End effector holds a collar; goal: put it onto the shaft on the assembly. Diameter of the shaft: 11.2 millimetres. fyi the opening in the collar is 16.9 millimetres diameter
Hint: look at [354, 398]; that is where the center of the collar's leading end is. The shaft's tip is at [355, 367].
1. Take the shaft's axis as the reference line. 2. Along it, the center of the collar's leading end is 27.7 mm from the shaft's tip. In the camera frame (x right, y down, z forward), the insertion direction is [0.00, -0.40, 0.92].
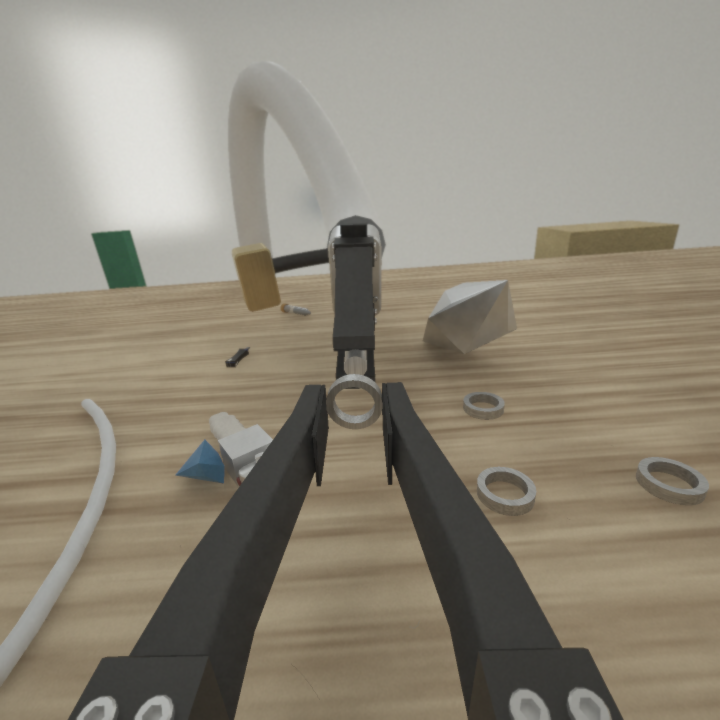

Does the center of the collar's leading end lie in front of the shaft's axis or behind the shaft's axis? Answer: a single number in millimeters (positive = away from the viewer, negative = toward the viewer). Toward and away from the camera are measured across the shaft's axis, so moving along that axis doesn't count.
1.8
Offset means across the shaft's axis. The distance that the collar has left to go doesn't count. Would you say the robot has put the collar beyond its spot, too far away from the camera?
Yes
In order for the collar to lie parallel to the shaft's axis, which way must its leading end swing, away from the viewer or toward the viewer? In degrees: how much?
0.6° away
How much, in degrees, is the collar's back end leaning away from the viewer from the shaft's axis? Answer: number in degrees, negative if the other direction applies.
0.6
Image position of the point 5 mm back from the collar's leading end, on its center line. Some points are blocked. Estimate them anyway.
[354, 404]
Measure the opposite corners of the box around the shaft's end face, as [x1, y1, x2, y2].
[343, 356, 366, 377]
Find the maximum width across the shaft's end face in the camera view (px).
23
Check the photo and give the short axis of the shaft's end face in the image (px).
21
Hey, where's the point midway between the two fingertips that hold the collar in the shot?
[354, 406]
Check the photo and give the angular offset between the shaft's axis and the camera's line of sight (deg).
24.5
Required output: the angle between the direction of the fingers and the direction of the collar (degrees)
3.0
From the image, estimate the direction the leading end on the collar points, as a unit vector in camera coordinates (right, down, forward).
[0.05, -0.40, 0.91]
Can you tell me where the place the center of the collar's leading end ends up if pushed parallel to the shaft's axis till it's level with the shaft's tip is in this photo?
[355, 370]
